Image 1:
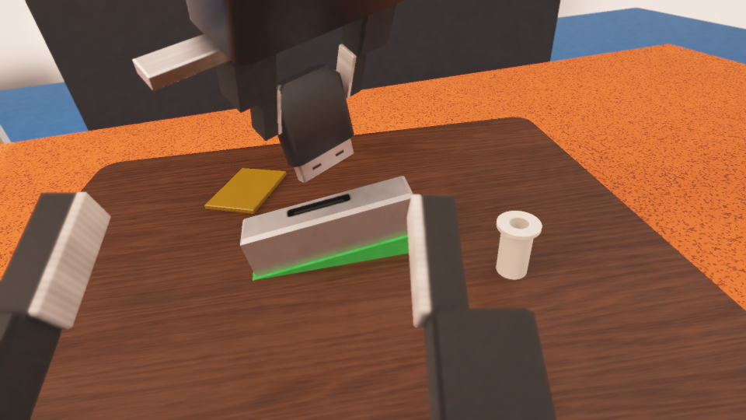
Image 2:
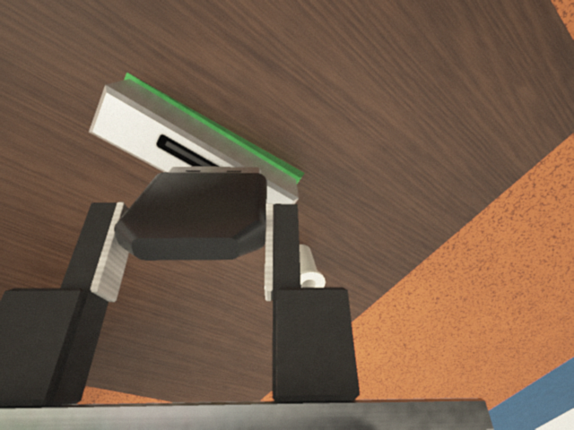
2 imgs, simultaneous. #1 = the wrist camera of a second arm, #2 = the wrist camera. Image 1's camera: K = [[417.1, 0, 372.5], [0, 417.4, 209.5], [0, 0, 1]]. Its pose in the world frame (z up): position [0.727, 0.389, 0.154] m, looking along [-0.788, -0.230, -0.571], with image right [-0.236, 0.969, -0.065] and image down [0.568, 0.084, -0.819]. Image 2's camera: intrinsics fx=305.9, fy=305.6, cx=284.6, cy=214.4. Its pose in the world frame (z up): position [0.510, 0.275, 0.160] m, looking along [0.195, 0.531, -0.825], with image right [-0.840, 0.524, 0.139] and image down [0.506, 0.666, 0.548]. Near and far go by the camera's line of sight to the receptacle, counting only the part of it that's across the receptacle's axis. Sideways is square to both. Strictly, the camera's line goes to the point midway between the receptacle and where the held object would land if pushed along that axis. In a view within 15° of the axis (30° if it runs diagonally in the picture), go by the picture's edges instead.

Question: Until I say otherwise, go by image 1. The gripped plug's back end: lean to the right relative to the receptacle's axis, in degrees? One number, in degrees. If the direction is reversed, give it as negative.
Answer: 1

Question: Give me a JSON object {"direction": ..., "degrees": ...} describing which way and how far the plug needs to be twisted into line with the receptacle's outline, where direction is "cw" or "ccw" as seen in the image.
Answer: {"direction": "cw", "degrees": 32}

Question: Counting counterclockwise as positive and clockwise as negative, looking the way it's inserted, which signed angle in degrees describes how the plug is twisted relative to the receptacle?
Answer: 32°

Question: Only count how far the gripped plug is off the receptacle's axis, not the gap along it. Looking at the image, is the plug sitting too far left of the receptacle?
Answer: No

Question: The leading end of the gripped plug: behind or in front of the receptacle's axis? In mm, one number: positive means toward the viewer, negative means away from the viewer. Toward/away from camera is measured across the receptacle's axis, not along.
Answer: -6.3

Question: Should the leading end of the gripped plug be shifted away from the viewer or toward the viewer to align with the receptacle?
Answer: toward
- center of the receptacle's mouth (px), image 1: [318, 205]
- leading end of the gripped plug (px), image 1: [326, 166]
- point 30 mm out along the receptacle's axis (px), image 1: [302, 156]
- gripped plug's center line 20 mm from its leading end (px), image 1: [317, 131]
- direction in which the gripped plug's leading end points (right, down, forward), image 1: [0.18, 0.79, 0.58]
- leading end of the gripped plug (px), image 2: [216, 174]
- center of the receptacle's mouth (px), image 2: [195, 160]
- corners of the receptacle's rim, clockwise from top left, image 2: [160, 132], [233, 174], [226, 185], [154, 145]
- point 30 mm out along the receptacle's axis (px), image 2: [176, 188]
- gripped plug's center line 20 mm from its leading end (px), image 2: [207, 197]
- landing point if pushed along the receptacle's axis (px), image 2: [223, 159]
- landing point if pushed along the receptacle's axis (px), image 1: [335, 193]

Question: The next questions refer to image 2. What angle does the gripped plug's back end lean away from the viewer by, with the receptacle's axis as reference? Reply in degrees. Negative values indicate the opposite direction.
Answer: 0

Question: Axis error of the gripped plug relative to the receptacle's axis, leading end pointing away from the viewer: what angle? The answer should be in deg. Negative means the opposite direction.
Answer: 0
